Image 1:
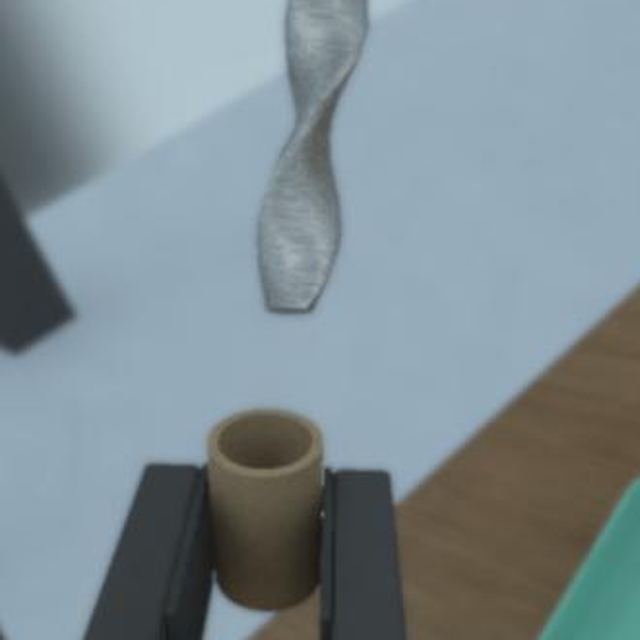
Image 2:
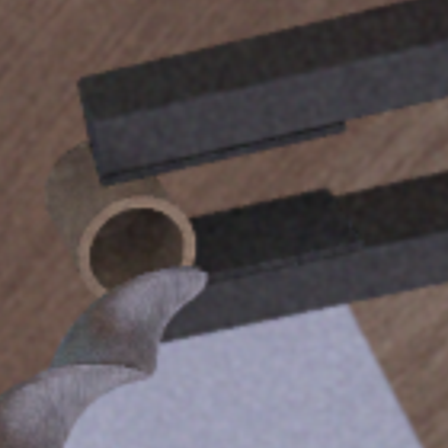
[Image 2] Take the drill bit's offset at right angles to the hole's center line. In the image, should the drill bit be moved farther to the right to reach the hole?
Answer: Yes

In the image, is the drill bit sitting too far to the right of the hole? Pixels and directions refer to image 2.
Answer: No

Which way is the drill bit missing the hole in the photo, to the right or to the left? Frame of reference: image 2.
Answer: It's missing it to the left.

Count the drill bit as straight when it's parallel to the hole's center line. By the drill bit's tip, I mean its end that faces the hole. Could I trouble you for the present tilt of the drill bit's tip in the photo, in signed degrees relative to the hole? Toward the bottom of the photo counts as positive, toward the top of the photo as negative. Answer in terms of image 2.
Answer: -2.0°

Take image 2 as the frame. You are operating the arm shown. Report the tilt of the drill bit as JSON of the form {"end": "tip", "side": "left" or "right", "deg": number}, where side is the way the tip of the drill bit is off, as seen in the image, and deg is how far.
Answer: {"end": "tip", "side": "right", "deg": 35.4}

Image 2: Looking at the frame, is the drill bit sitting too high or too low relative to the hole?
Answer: Too high
